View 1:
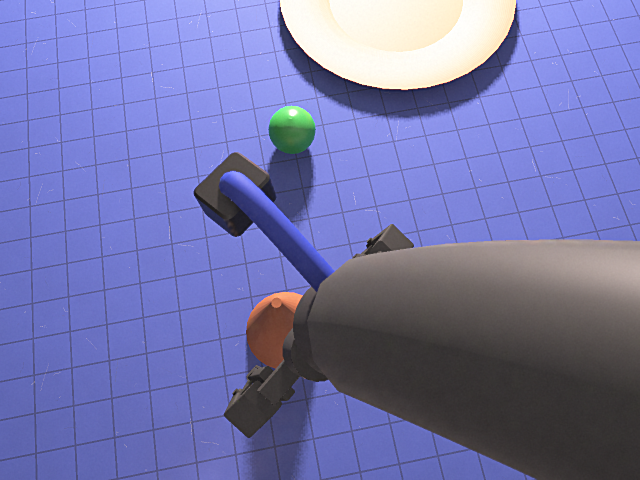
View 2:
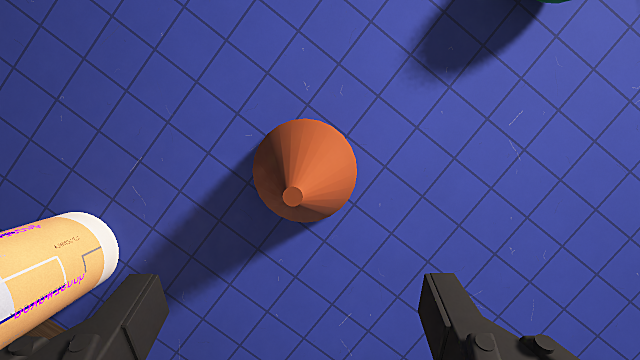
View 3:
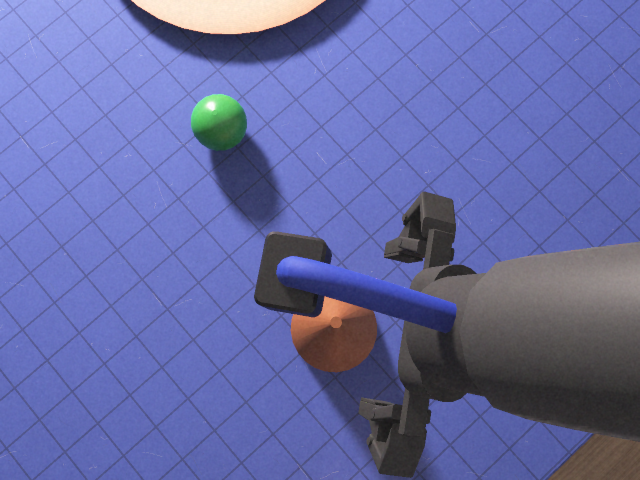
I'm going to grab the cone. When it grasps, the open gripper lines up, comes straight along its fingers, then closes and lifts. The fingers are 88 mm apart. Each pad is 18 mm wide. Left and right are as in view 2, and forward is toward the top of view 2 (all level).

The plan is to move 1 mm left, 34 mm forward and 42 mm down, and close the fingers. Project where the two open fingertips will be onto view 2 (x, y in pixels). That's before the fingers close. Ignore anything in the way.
[201, 179] and [393, 178]

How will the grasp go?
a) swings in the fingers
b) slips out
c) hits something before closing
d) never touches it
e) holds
e

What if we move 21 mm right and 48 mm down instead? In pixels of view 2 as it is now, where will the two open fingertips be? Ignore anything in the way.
[253, 247] and [433, 246]

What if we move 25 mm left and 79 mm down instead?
[186, 229] and [337, 228]

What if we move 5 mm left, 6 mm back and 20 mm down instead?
[176, 284] and [392, 284]

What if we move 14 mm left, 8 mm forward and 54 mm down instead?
[185, 228] and [360, 227]

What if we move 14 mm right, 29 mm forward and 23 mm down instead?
[220, 197] and [440, 196]

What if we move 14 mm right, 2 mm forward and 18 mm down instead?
[220, 266] and [441, 265]

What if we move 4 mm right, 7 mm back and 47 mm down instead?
[218, 262] and [398, 261]

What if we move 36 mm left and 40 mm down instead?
[128, 252] and [317, 252]
